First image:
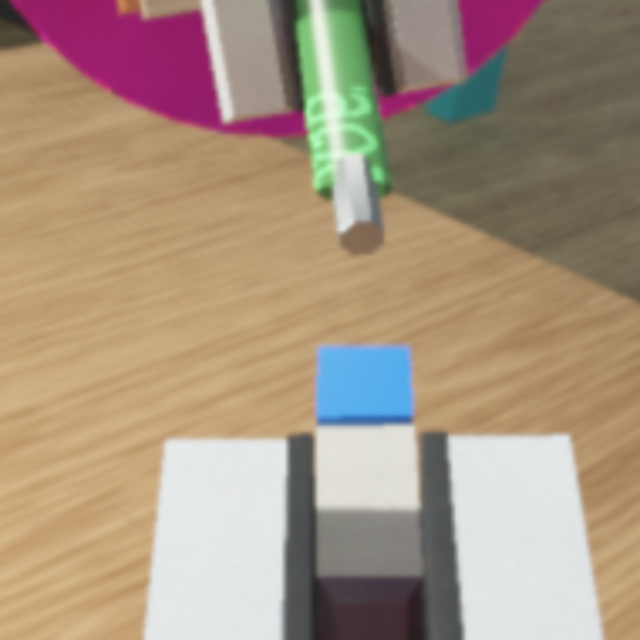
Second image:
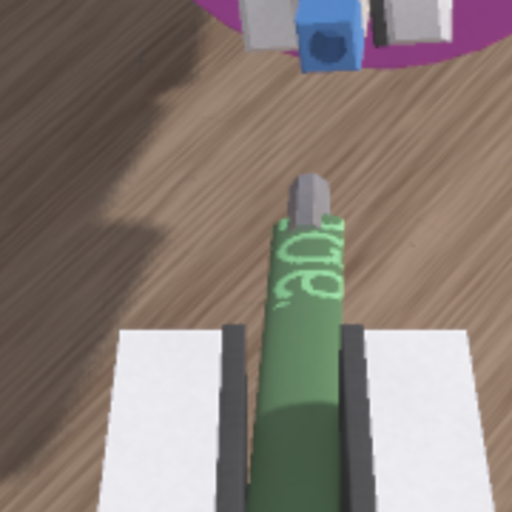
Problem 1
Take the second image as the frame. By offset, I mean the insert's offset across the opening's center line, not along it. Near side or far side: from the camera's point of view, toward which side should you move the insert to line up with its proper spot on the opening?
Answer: Near side
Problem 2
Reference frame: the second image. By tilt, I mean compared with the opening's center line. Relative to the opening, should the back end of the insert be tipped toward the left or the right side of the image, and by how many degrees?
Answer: Toward the left side, 3.5 degrees
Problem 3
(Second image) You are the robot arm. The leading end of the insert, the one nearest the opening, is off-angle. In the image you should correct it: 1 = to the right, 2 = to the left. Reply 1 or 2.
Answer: 1
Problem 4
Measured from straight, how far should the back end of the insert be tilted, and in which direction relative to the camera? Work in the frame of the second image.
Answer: 2.8°, away from the camera
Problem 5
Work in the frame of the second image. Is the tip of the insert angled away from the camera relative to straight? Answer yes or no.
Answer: yes
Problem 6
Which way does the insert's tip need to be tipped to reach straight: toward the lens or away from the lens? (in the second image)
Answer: Toward the lens, by 2.8°.
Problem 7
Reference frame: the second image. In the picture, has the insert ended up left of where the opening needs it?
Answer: No
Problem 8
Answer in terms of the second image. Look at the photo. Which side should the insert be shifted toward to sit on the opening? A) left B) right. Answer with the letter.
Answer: A
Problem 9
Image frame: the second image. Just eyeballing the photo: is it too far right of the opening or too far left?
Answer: It's too far right.
